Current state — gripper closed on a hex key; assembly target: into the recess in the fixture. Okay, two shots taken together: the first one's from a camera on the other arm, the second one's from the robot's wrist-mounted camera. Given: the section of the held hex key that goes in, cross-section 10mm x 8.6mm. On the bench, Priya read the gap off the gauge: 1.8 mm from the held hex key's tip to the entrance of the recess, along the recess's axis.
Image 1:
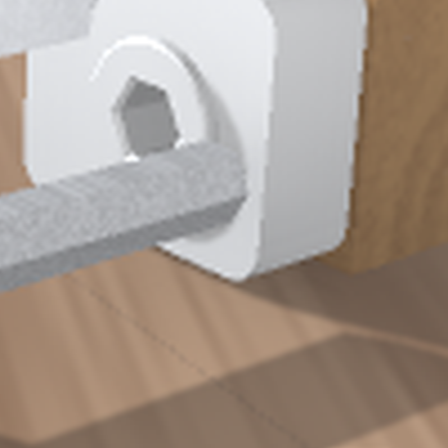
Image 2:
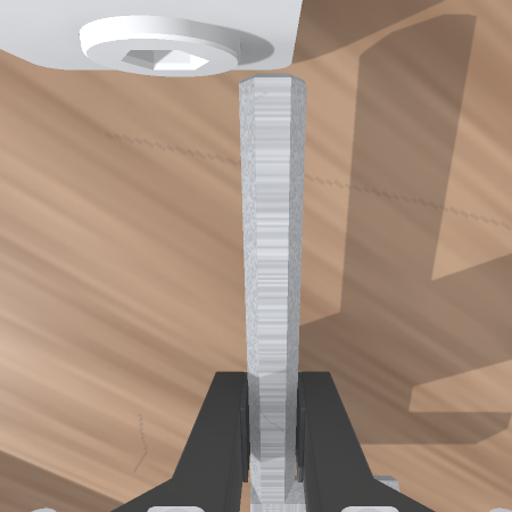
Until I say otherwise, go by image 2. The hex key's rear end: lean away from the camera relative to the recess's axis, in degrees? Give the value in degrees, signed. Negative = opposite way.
0
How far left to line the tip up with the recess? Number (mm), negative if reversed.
15
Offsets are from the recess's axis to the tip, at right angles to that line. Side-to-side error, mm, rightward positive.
15 mm
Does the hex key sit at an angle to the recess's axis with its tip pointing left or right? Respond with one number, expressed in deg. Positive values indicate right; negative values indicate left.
0
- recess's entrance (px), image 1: (145, 125)
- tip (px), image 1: (222, 180)
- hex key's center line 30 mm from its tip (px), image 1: (24, 237)
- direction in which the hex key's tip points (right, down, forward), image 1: [0.75, -0.22, 0.62]
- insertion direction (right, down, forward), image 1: [0.75, -0.22, 0.62]
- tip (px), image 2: (272, 79)
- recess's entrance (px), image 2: (165, 61)
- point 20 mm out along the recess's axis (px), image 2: (179, 212)
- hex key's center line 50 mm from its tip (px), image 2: (272, 380)
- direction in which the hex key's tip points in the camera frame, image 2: [0.00, -0.91, -0.42]
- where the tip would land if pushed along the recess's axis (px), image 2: (272, 64)
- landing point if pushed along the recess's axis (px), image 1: (233, 176)
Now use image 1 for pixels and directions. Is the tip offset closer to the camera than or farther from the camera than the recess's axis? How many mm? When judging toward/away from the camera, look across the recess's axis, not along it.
closer, 12 mm
